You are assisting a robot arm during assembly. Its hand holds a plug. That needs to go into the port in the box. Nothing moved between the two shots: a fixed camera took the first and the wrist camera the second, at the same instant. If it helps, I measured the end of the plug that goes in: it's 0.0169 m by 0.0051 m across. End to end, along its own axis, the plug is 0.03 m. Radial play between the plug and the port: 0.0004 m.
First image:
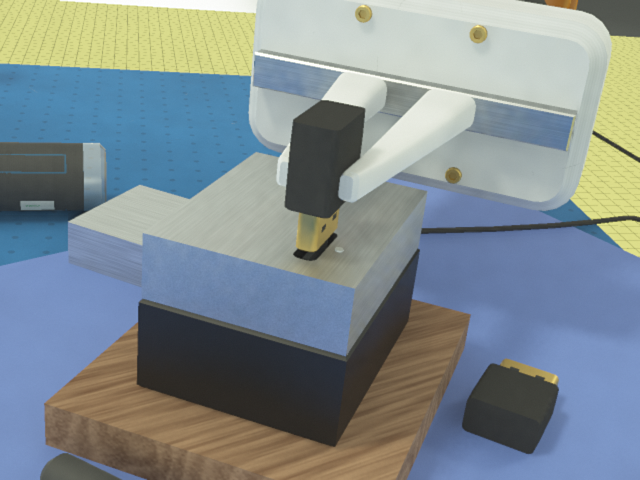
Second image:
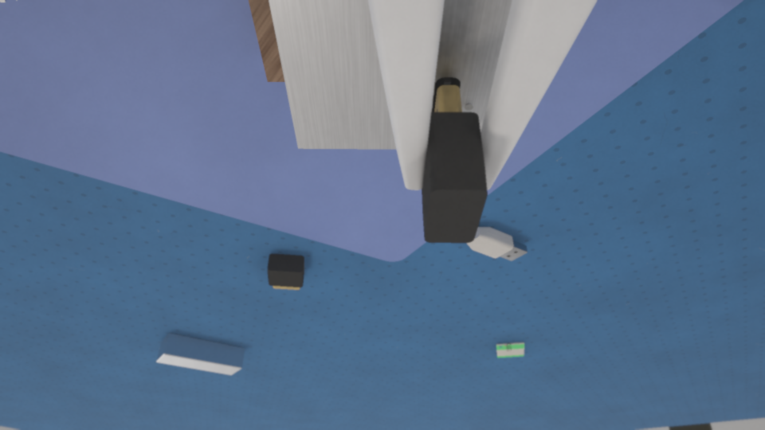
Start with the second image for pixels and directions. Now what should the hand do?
It's lined up and straight, so guide it straight in.
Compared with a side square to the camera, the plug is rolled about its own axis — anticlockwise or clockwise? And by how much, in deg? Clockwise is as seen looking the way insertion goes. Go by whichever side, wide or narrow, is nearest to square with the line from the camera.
Clockwise, 9°
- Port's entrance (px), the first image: (315, 244)
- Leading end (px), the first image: (316, 237)
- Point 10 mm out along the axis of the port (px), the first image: (320, 205)
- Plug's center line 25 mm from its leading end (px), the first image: (328, 135)
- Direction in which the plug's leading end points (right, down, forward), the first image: [-0.10, 0.90, 0.43]
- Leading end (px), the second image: (445, 111)
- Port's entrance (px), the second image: (444, 105)
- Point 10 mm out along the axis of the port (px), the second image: (447, 137)
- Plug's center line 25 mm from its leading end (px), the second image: (452, 198)
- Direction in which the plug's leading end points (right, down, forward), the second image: [0.01, -0.84, 0.55]
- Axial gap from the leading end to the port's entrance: 2 mm
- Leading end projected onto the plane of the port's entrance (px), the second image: (444, 105)
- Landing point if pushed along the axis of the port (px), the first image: (316, 244)
